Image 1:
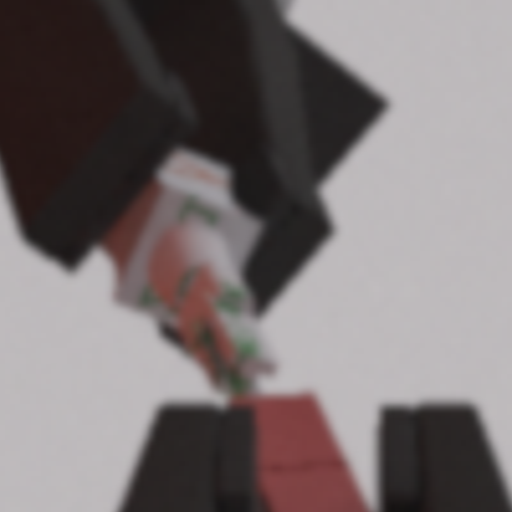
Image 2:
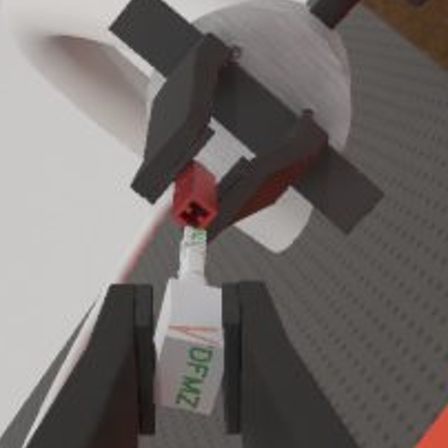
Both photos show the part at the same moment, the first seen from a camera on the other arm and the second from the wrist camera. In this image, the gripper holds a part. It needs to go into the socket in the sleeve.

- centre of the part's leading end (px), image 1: (247, 378)
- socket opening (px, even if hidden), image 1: (271, 437)
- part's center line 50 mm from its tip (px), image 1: (161, 212)
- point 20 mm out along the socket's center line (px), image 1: (233, 344)
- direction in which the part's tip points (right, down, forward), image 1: [0.21, 0.36, -0.91]
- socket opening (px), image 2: (194, 214)
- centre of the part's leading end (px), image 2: (193, 237)
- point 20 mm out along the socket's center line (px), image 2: (193, 251)
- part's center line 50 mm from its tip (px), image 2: (188, 369)
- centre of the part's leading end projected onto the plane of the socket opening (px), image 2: (193, 214)
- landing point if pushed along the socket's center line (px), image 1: (272, 438)
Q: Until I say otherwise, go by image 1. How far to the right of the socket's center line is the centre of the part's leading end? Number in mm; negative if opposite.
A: 0.0
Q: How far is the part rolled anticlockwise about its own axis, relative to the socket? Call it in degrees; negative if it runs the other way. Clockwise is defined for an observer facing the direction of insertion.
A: 26
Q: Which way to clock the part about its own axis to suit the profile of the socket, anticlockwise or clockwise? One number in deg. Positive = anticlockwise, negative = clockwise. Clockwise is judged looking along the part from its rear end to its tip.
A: -26
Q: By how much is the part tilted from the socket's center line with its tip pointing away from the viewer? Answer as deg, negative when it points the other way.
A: -1
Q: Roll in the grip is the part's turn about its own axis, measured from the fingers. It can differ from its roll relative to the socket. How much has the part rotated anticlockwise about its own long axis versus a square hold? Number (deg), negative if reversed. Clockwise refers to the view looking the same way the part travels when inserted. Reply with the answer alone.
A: -14
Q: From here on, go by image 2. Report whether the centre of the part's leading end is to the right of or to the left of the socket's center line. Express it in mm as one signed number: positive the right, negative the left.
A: -0.1
